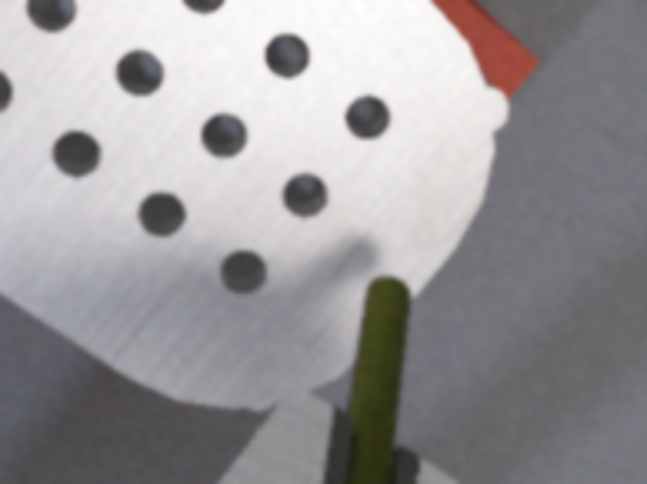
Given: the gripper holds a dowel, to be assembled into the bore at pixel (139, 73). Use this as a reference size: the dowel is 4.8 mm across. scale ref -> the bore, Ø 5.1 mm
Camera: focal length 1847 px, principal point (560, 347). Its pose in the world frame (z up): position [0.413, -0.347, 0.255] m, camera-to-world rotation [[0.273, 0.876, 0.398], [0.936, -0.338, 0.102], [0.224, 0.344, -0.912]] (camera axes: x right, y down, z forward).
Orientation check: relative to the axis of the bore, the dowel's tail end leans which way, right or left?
Left
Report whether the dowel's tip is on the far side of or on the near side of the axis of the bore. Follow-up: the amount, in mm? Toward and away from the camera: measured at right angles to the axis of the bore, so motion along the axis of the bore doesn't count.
Far side, 26 mm
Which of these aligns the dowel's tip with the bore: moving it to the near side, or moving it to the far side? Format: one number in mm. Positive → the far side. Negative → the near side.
-26
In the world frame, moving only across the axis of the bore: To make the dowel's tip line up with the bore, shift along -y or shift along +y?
-y
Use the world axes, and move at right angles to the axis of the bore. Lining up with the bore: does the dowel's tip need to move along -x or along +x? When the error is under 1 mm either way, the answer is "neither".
-x
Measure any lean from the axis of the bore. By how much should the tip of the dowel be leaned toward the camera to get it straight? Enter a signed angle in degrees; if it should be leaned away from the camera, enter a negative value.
-8°
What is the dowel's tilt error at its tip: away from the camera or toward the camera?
The tip is off by 8° toward the camera.
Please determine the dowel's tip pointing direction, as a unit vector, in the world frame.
[-0.12, 0.25, -0.96]
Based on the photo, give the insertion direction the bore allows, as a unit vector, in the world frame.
[0.00, 0.00, -1.00]
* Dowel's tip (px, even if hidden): (388, 293)
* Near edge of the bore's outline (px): (132, 49)
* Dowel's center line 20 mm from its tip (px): (374, 398)
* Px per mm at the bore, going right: 9.9
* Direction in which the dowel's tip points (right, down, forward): [-0.01, -0.52, 0.85]
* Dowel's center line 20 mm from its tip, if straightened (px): (418, 361)
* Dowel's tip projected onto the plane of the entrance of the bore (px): (373, 258)
